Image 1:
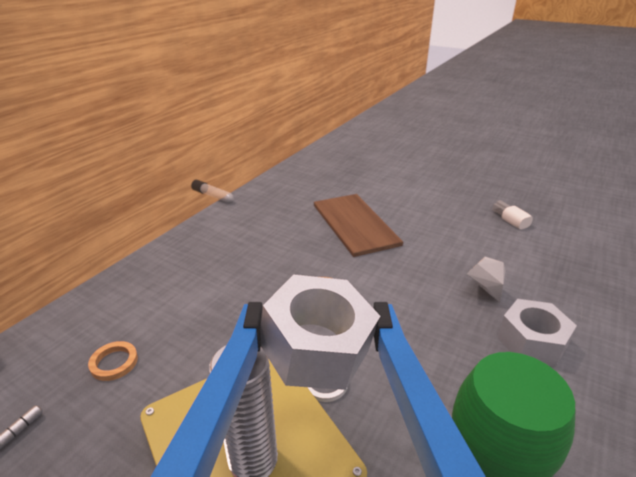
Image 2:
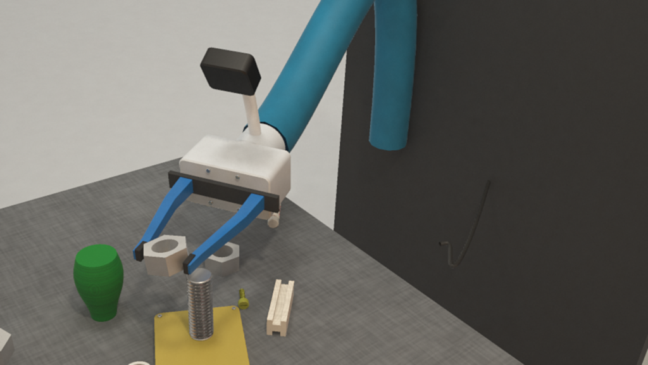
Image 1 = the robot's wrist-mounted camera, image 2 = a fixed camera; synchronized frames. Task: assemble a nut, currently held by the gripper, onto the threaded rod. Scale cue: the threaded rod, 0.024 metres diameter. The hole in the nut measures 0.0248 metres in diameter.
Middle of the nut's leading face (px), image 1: (314, 347)
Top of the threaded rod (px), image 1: (239, 361)
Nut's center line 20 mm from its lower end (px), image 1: (322, 311)
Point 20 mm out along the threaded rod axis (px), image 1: (234, 324)
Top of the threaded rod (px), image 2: (199, 275)
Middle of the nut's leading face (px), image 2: (168, 264)
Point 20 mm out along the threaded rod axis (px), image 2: (198, 257)
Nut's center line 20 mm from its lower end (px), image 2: (164, 246)
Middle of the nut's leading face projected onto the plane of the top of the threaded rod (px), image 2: (169, 269)
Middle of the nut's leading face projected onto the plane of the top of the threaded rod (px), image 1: (314, 355)

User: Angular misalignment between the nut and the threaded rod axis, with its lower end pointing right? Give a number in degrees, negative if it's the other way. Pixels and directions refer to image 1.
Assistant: -9

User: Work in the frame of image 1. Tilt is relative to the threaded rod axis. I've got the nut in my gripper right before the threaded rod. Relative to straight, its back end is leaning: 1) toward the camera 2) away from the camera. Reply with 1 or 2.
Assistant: 1

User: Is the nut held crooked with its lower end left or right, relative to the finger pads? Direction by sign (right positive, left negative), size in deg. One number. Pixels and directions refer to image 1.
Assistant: -9

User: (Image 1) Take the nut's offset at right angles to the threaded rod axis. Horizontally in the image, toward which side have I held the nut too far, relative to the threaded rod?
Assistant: The right.

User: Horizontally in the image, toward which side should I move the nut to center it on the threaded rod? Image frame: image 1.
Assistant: The left.
